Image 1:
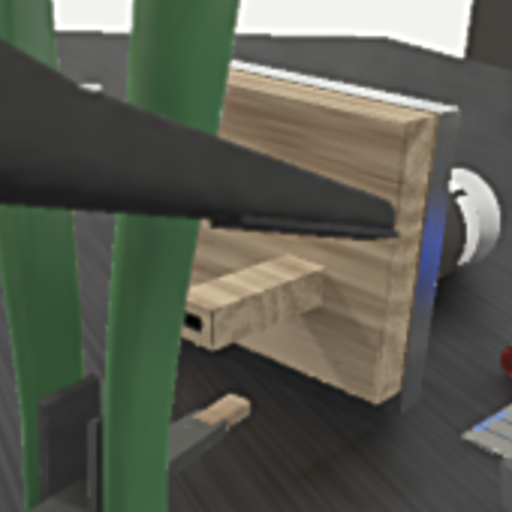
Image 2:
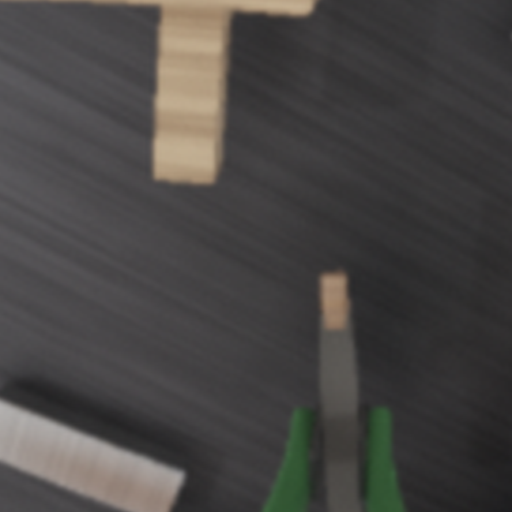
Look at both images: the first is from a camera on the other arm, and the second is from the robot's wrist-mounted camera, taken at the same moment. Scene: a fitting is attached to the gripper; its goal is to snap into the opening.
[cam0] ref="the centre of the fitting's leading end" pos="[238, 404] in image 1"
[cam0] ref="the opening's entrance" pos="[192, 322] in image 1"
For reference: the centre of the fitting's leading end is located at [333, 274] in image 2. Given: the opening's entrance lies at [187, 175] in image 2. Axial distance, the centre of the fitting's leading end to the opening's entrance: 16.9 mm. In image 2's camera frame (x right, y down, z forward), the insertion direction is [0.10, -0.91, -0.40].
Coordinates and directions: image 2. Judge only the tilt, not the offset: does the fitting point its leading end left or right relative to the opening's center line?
Left
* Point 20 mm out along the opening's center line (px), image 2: [183, 277]
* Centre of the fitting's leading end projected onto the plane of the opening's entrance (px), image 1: [301, 373]
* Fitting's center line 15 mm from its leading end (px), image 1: [184, 440]
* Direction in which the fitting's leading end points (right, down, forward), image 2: [-0.02, -0.91, -0.41]
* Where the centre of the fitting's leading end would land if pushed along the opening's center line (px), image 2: [341, 187]

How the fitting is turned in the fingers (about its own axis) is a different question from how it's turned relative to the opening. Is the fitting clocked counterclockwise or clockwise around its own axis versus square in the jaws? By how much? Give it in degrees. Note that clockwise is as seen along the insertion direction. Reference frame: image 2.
Unclear from this view: somewhere between 30° clockwise and 5° counterclockwise. I'd look again from closer, or from another side.

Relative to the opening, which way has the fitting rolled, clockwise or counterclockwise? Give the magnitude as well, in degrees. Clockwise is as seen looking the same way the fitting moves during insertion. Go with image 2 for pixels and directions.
Unclear from this view: somewhere between 27° clockwise and 8° counterclockwise. I'd look again from closer, or from another side.
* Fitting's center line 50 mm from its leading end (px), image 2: [345, 500]

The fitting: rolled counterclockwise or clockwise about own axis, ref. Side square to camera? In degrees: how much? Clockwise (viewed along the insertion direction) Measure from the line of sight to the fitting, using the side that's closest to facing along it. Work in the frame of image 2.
Can't tell exactly from this view: probably between 39° clockwise and 31° counterclockwise. A closer look or another angle would help.
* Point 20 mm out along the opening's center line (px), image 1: [115, 351]

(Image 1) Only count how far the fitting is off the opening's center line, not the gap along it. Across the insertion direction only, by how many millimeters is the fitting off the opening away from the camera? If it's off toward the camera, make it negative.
-22.0 mm

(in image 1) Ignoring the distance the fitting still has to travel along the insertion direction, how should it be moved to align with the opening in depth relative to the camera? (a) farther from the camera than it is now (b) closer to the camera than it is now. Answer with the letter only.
a
